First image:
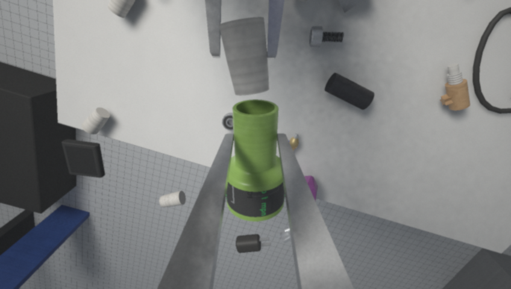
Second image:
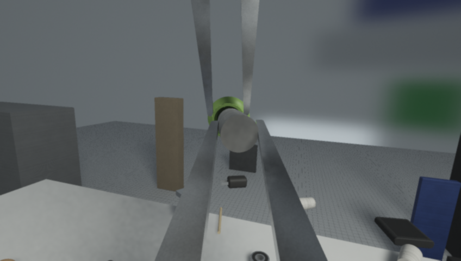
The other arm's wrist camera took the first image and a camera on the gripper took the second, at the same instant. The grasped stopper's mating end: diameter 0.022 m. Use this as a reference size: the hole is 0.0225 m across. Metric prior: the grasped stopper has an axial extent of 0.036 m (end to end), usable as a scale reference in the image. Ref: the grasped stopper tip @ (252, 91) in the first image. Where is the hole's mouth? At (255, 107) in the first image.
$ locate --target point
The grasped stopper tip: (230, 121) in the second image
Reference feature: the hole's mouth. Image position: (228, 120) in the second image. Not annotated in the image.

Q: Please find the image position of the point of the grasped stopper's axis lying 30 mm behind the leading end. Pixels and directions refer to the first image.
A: (243, 33)
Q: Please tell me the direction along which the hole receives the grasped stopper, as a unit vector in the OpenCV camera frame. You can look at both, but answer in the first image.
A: [0.00, 0.87, 0.50]
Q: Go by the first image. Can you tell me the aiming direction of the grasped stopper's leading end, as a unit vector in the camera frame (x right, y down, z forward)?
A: [0.15, 0.92, 0.35]
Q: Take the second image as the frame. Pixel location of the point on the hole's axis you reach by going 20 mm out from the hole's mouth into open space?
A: (227, 122)
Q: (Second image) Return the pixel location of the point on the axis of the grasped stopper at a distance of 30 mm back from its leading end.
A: (238, 131)
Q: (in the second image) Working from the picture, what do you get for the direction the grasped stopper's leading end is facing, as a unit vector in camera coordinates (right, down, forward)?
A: [-0.15, -0.26, 0.95]
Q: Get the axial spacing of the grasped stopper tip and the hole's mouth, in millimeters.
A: 9 mm
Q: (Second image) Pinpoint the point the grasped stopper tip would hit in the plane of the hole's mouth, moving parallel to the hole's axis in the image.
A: (230, 120)
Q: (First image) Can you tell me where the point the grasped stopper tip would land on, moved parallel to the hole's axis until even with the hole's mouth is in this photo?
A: (252, 107)
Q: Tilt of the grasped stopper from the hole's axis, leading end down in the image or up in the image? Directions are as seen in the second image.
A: Up
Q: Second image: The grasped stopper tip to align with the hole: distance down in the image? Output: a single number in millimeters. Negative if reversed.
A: 0
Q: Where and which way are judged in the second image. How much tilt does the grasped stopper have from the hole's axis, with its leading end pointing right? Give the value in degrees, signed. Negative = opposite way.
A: -9
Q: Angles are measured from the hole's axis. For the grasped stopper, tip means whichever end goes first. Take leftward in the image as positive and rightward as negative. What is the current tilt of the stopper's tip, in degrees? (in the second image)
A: 9°
